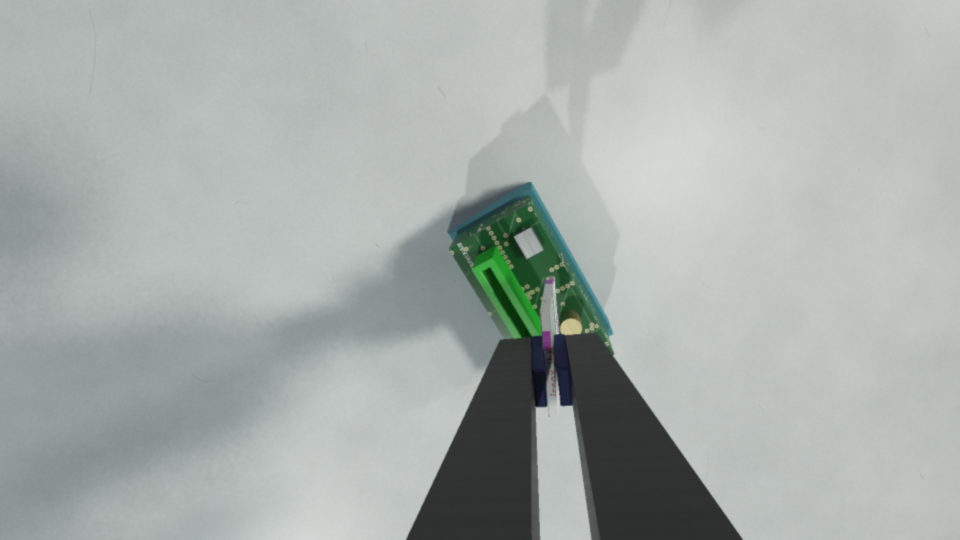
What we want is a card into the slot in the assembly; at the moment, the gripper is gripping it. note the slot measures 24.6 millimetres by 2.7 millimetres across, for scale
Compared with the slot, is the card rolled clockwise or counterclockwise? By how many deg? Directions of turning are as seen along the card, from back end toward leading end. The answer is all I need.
Clockwise, 24°
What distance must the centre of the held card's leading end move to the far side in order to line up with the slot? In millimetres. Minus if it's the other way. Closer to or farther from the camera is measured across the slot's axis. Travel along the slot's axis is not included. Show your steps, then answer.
Leading end at (553, 318), slot at (507, 306)
Gap along the axis ≈ 3.8 mm
Pushed straight in, it lands at (553, 313)
Its miss has a component of 6.4 px to the far side
Scale that way ≈ 3.3 px/mm
Offset = 6.4 / 3.3 = 1.9 mm
Answer: -1.9
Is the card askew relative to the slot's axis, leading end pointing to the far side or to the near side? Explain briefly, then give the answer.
If it were straight, the card would be seen about 23° from end-on
It's seen about 18° from end-on
Its back end leans 23 - 18 = 5° to the near side, so its leading end points to the far side
Answer: Far side
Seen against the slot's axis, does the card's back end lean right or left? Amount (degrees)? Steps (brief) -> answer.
Leading end at (553, 318)
30 mm back along its center line: (549, 362)
If it were straight, that would be at (558, 372)
The difference has a component of 9.5 px left
At about 4.63 px/mm, that's 9.5 / 4.63 = 2.1 mm
Its back end leans asin(2.1 / 30) = 4° that way, so its leading end points right
Answer: Left, 4°
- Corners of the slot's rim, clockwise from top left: (481, 272), (489, 267), (533, 339), (525, 343)
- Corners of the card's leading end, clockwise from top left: (546, 276), (554, 276), (560, 359), (553, 360)
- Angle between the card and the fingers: 7°
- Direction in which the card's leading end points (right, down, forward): [0.17, -0.23, 0.96]
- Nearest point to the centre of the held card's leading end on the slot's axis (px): (507, 311)
